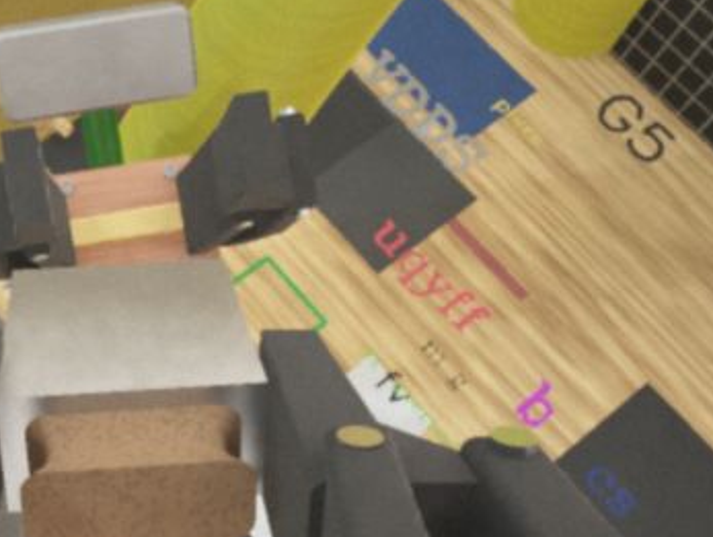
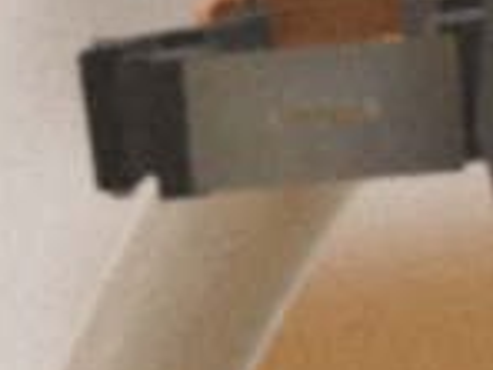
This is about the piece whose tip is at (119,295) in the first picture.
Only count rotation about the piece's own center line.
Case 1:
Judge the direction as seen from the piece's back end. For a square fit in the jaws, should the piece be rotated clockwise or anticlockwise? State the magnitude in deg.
3 degrees clockwise

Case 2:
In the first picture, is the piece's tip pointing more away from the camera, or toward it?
away

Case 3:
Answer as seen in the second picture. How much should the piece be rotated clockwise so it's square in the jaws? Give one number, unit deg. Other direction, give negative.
-3

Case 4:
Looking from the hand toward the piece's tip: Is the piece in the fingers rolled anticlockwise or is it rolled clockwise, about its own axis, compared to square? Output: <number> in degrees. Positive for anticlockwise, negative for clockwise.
3
